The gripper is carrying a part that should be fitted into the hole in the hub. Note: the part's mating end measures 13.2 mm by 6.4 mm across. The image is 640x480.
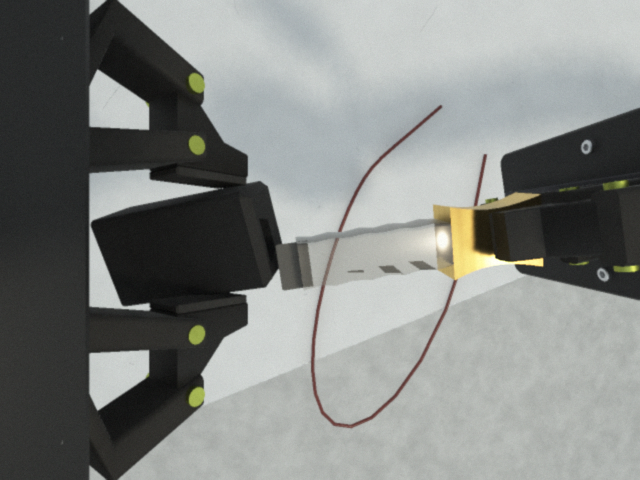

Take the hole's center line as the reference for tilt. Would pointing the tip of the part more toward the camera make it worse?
Yes

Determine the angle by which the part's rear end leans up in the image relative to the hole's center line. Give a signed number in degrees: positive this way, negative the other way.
-1

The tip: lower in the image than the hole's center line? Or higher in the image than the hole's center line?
lower

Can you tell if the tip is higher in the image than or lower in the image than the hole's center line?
lower
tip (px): (278, 265)
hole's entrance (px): (268, 237)
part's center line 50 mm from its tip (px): (446, 240)
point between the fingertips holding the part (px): (480, 235)
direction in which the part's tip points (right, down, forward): [-0.99, 0.14, -0.08]
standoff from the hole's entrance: 1.2 mm
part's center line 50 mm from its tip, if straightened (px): (461, 238)
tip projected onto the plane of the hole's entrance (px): (274, 266)
